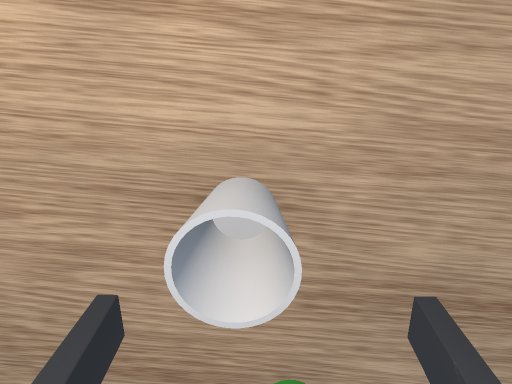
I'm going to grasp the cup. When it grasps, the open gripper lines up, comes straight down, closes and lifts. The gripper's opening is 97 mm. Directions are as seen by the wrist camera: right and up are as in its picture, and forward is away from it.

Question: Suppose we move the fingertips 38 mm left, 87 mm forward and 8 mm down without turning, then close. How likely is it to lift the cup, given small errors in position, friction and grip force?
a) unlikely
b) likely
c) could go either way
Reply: a

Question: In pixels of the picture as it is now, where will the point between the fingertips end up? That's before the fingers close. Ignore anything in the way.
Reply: (193, 280)
